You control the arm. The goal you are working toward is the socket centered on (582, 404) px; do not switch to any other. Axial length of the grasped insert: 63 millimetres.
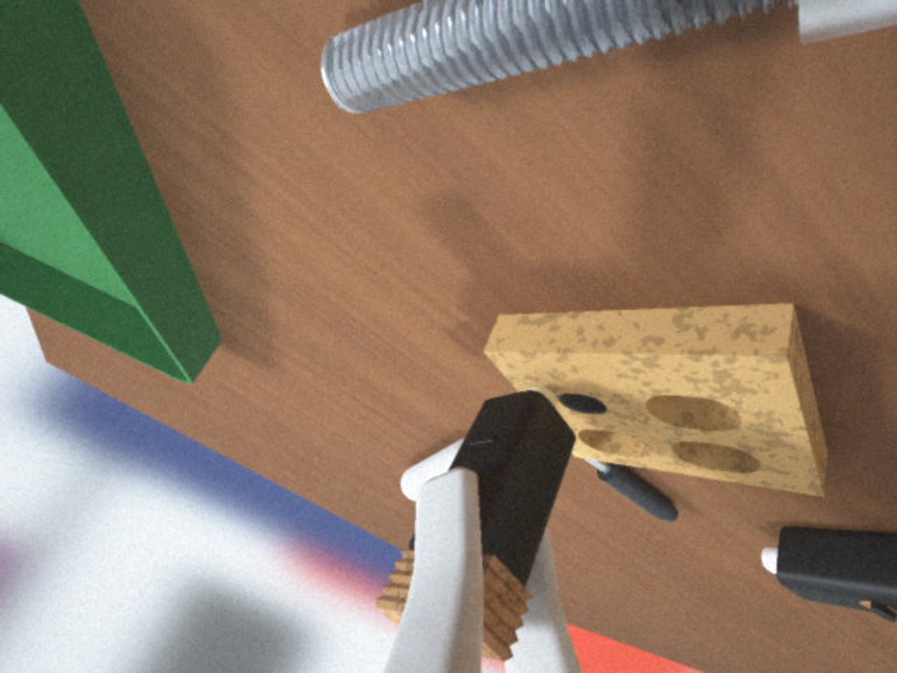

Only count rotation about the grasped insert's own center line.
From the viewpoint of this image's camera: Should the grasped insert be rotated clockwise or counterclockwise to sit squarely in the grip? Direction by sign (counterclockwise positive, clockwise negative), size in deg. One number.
-7
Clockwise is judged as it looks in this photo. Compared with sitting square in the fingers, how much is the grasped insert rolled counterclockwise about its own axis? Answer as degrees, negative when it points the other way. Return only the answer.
+7
